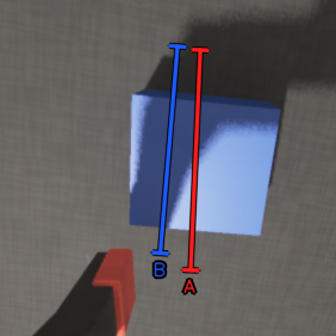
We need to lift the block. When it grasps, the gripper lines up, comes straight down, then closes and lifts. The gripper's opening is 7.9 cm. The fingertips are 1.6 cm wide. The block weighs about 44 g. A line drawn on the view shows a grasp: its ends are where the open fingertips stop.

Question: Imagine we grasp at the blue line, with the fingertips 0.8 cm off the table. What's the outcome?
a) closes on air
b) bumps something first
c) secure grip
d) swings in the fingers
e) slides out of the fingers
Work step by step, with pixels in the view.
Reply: Open fingertips: (160, 253) and (177, 46)
Way in: clear.
The fingers overlap it by 1.6 cm from their tips.
Width at the pads: 4.3 cm
Once gripped, the pads press on it head-on.
Weight: about 44 g
Center of mass: (201, 161), 1.2 cm horizontally from the middle of where it's gripped
The pads can hold that.
Answer: c
